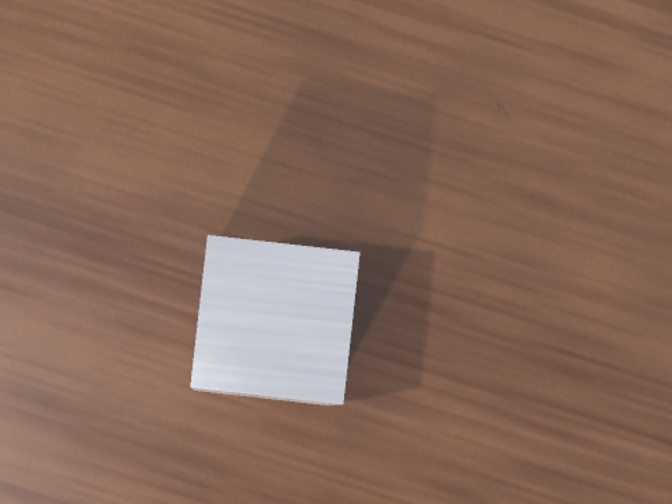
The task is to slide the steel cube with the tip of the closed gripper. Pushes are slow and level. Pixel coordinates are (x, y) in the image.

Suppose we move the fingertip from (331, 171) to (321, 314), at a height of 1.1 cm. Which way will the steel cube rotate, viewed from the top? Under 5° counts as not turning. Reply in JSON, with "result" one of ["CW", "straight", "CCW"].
{"result": "CW"}

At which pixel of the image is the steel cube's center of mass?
(271, 326)
